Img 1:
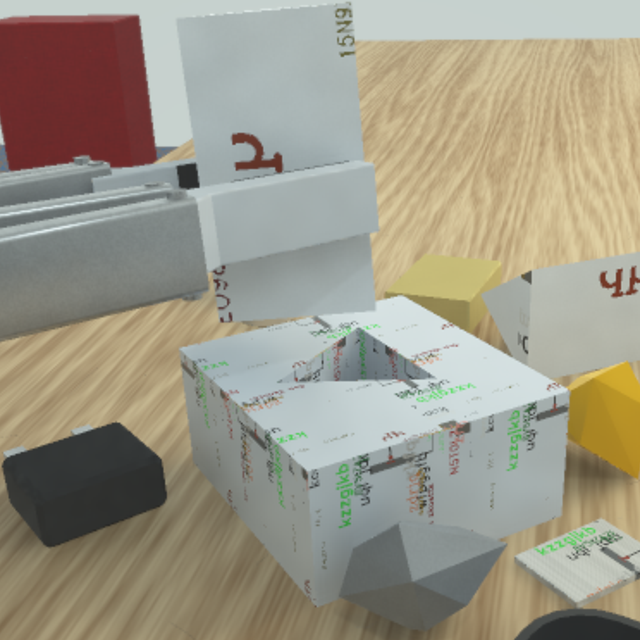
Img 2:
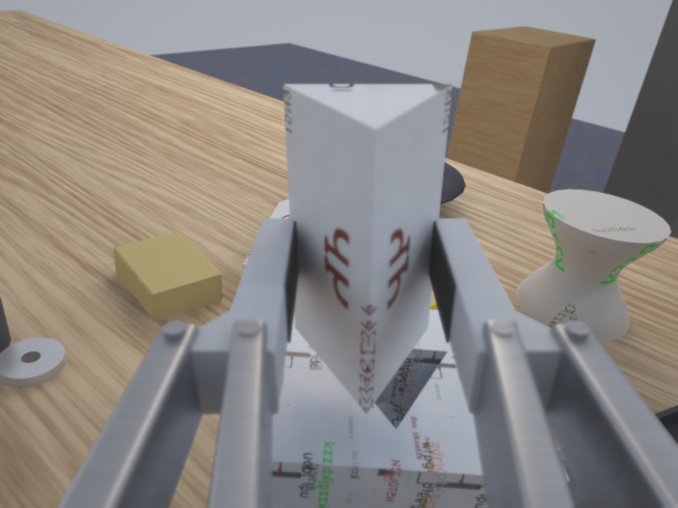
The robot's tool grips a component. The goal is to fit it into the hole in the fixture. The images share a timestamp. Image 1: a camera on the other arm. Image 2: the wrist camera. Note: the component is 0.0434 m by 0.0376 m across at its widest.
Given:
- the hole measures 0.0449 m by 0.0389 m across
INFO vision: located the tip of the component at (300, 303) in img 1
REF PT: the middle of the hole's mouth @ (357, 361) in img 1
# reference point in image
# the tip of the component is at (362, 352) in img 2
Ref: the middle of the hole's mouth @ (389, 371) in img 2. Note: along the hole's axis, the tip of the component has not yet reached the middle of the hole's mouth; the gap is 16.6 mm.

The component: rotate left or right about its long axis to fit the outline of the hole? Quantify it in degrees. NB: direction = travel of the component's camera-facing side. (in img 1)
0°

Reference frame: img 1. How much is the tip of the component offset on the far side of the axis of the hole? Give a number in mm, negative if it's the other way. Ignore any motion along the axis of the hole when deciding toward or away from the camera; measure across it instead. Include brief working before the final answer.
Img 1: leading end at (300, 303), hole at (357, 361)
Img 2: leading end at (362, 352), hole at (389, 371)
Let g be the gap along the axis, d the offset away from img 1's camera, and s the offset to the right in img 1
s ≈ -15.5 mm
In img 1 it looks 17.0 mm out along the axis: 0.91 g + 0.41 d + 0.01 s = 17.0
In img 2 it looks -8.9 mm across the axis (right is positive): -0.97 d + 0.26 s = -8.9
Solving: g = 16.6 mm, d = 5.0 mm
So: 5.0

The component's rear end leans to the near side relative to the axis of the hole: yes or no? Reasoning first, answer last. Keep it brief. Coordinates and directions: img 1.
If it were straight, the component would be seen about 69° from end-on
It's seen about 74° from end-on
Its rear end leans 74 - 69 = 5° to the far side, so its leading end points to the near side
So: no

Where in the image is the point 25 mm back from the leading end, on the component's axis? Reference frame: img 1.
(291, 216)

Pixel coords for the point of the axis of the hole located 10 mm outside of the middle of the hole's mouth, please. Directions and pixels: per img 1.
(356, 329)

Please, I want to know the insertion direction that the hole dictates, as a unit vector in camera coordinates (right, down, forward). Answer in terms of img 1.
[0.03, 0.89, 0.46]

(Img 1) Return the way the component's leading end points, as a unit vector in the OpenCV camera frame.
[0.08, 0.92, 0.38]

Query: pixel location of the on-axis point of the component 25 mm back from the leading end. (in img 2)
(364, 284)

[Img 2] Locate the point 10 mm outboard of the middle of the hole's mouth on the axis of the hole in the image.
(393, 348)

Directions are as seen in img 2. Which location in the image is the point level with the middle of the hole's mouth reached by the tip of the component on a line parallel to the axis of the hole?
(356, 392)

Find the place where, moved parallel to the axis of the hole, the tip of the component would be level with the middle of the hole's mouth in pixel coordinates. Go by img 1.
(304, 356)

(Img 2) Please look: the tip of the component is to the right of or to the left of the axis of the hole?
left
